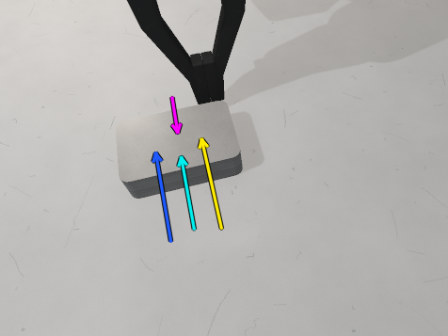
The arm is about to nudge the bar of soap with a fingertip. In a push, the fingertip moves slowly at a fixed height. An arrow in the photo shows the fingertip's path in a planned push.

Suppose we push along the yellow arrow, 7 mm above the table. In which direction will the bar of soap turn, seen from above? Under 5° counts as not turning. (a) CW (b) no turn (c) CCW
c
